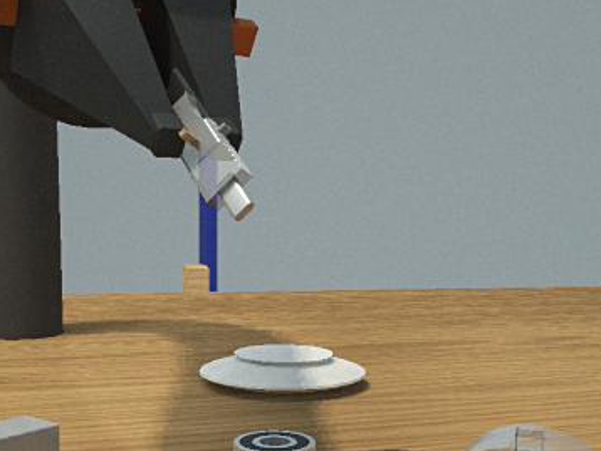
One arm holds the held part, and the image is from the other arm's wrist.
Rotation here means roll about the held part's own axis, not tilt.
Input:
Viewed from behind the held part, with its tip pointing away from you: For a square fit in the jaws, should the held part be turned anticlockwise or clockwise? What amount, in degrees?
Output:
31° clockwise
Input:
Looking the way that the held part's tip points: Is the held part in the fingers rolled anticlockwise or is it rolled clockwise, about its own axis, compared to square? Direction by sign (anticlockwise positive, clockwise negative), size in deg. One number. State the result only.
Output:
+31
